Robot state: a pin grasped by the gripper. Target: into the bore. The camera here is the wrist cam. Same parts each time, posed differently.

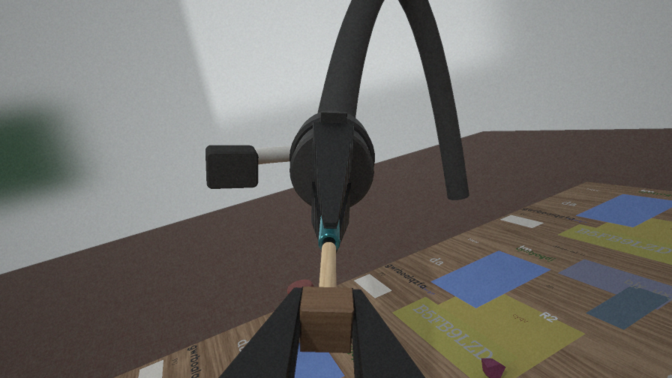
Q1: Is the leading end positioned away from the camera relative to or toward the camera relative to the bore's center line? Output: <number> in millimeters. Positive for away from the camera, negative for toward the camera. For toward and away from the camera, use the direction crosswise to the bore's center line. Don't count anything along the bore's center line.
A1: 0
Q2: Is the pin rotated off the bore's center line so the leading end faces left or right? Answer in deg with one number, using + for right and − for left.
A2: 0
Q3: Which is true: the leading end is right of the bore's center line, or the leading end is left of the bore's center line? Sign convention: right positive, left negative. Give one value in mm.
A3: 0
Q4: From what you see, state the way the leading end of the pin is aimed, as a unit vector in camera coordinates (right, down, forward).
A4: [0.00, -0.31, 0.95]

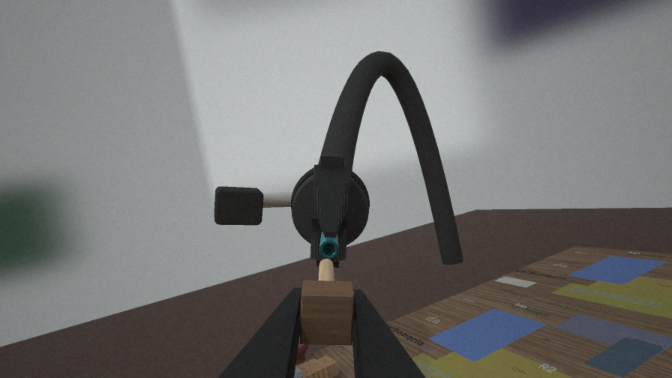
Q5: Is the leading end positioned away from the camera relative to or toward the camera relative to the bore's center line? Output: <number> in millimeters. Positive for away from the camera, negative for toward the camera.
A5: 1
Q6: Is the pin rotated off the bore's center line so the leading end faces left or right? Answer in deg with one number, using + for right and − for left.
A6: -1
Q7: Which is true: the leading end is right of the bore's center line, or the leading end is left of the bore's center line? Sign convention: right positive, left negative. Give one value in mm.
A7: -1
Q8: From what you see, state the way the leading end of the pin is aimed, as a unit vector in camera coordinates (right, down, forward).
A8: [-0.03, -0.09, 1.00]

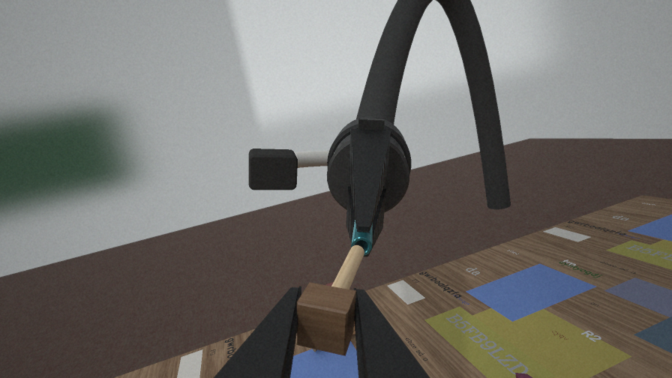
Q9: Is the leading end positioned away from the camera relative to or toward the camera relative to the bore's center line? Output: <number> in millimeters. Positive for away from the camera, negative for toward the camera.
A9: -3
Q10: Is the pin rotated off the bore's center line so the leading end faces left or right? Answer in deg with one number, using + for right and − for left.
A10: 9
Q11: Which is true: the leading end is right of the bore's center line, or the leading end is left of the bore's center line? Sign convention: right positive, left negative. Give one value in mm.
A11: -1
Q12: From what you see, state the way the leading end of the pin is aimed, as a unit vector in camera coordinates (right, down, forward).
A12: [0.26, -0.28, 0.93]

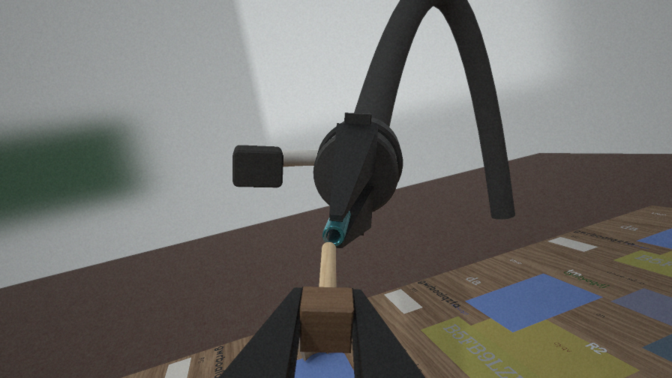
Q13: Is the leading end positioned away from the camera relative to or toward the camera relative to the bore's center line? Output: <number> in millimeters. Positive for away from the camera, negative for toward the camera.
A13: 5
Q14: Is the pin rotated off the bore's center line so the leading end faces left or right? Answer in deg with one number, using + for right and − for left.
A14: -8
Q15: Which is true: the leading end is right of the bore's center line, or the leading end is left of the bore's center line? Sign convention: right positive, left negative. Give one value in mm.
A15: 0
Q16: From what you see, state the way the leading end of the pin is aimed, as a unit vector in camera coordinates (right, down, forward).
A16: [0.00, -0.31, 0.95]

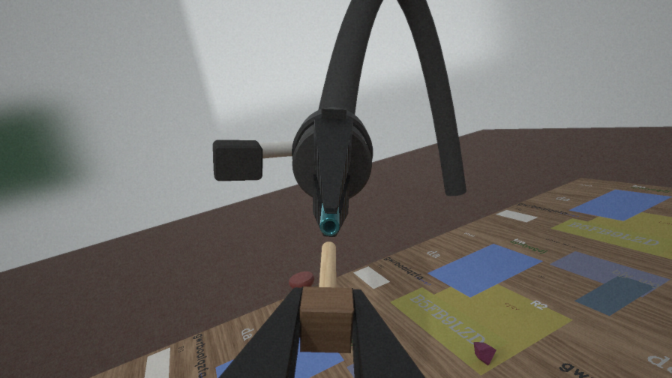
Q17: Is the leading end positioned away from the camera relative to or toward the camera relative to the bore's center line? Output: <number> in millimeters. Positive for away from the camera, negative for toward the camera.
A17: 0
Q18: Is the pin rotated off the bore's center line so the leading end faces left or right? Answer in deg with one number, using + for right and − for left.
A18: 0
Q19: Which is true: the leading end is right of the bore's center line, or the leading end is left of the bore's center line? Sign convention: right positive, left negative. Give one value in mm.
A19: 0
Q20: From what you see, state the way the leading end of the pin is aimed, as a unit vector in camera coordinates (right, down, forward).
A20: [0.00, -0.32, 0.95]
